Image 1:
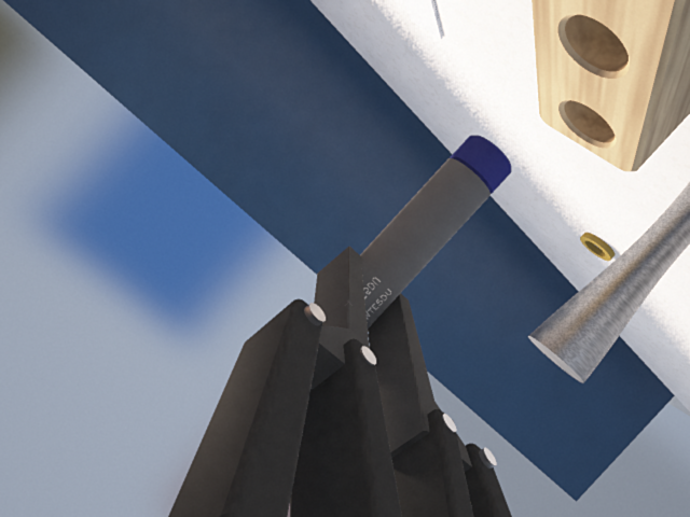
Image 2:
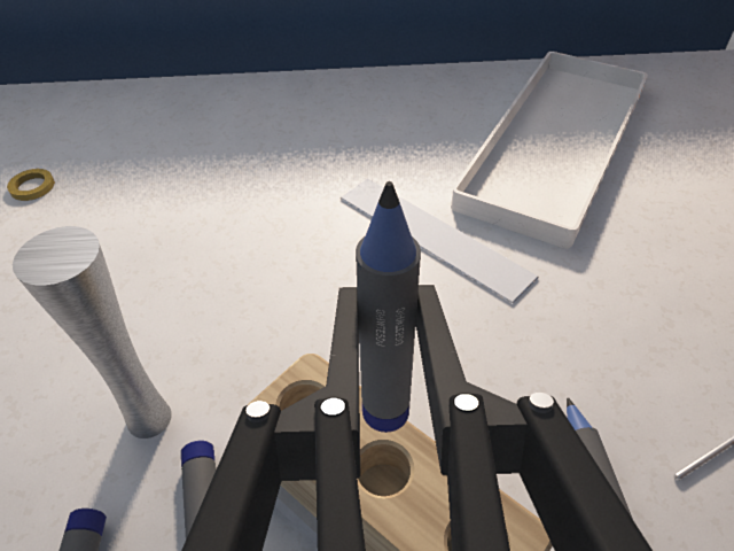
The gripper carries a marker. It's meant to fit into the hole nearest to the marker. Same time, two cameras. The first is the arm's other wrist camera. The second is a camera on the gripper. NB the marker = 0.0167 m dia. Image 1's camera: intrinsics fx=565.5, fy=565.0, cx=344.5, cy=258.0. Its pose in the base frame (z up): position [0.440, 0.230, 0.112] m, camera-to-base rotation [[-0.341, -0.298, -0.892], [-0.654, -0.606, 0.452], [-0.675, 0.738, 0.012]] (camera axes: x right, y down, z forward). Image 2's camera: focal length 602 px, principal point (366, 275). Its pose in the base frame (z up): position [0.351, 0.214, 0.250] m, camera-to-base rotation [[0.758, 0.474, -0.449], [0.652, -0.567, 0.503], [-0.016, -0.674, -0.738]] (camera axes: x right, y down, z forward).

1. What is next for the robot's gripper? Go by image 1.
It's lined up and straight, so push it straight in.
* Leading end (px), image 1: (492, 152)
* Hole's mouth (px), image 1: (592, 47)
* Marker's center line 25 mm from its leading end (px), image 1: (435, 213)
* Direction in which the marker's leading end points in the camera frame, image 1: [0.68, -0.74, -0.01]
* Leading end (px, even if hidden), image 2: (385, 412)
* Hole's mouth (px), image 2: (383, 467)
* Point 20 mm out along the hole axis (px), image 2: (383, 444)
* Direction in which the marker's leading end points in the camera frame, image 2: [0.02, 0.67, 0.74]
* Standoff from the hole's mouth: 42.9 mm
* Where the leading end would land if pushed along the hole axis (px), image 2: (385, 465)
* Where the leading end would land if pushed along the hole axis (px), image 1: (589, 46)
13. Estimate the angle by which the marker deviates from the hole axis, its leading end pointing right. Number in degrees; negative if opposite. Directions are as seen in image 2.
0
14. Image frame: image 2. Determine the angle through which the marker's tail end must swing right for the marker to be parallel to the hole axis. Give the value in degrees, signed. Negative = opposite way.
0
